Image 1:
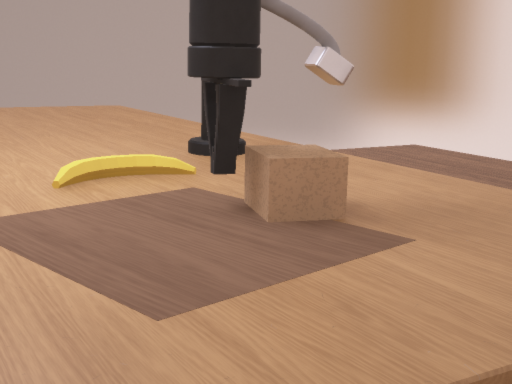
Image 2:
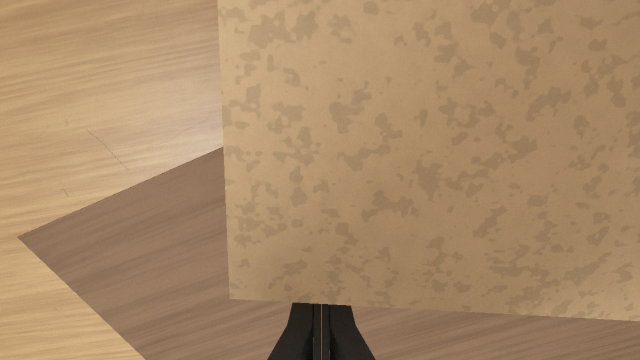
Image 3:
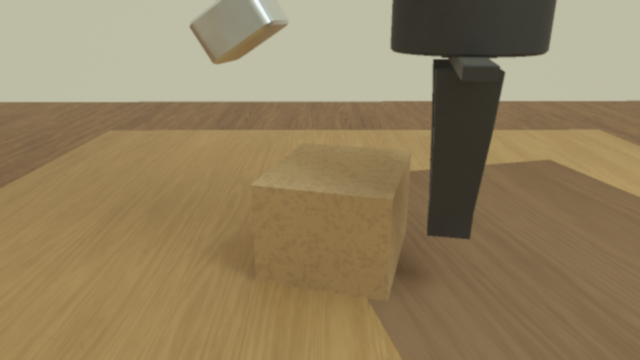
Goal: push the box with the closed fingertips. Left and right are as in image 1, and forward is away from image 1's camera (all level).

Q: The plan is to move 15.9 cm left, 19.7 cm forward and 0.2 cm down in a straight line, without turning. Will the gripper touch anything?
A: No.
